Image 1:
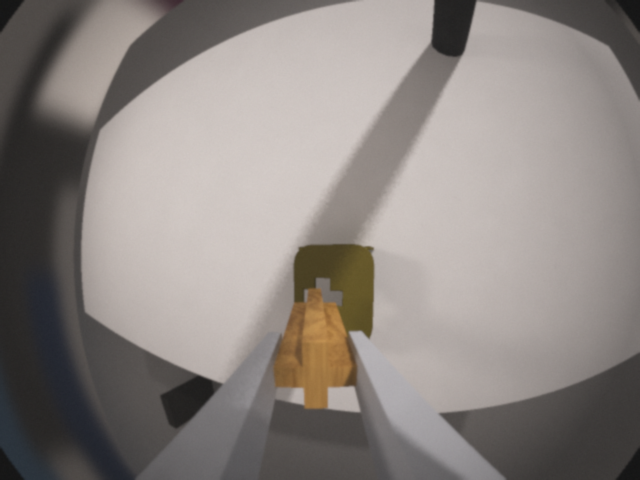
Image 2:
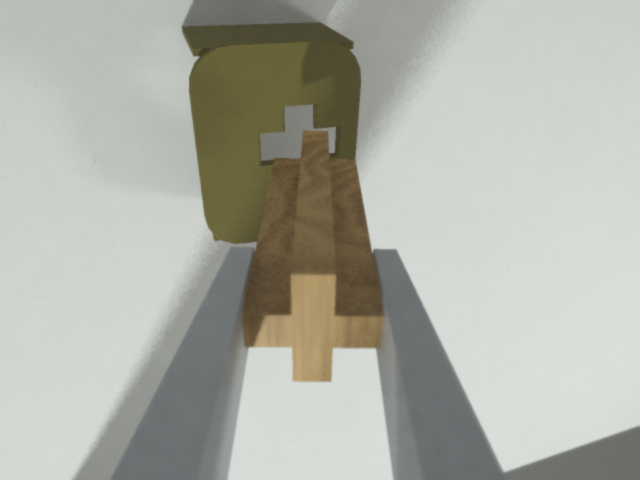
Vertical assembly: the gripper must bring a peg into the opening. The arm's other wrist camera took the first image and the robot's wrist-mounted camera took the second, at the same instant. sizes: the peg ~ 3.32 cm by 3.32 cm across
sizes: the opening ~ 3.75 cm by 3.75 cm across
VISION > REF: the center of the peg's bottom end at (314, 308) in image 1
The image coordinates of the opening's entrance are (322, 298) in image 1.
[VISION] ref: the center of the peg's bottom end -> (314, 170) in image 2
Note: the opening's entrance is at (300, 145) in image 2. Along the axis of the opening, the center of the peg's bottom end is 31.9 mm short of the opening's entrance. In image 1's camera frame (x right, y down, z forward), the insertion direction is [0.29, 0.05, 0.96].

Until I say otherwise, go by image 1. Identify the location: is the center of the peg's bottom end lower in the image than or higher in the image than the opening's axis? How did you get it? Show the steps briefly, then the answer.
Tip at (314, 308), opening at (322, 298)
Gap along the axis ≈ 31.9 mm
Pushed straight in, it lands at (325, 301)
Its miss has a component of 2.7 px down in the image
Scale that way ≈ 1.05 px/mm
Offset = 2.7 / 1.05 = 2.6 mm
So: lower

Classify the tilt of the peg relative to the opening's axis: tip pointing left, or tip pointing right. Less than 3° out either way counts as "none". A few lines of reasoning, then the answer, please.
Tip at (314, 308)
50 mm back along its center line: (315, 331)
If it were straight, that would be at (289, 326)
The difference has a component of 24.4 px right
At about 1.56 px/mm, that's 24.4 / 1.56 = 15.6 mm
Its back end leans asin(15.6 / 50) = 18° that way, so its tip points left
So: left

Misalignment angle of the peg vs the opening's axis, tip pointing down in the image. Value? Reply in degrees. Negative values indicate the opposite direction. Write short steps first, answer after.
Tip at (314, 308)
50 mm back along its center line: (315, 331)
If it were straight, that would be at (289, 326)
The difference has a component of 4.4 px down in the image
At about 1.54 px/mm, that's 4.4 / 1.54 = 2.9 mm
Its back end leans asin(2.9 / 50) = 3° that way, so its tip points up in the image
So: -3

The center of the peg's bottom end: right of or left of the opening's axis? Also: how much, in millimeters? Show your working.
Tip at (314, 308), opening at (322, 298)
Gap along the axis ≈ 31.9 mm
Pushed straight in, it lands at (325, 301)
Its miss has a component of 3.3 px right
Scale that way ≈ 1.04 px/mm
Offset = 3.3 / 1.04 = 3.2 mm
So: 3.2 mm right
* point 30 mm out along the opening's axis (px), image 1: (311, 304)
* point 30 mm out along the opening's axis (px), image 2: (320, 172)
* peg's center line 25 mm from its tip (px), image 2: (314, 195)
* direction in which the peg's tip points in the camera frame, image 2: [-0.01, -0.52, 0.85]
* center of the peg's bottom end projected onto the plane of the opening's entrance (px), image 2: (293, 141)
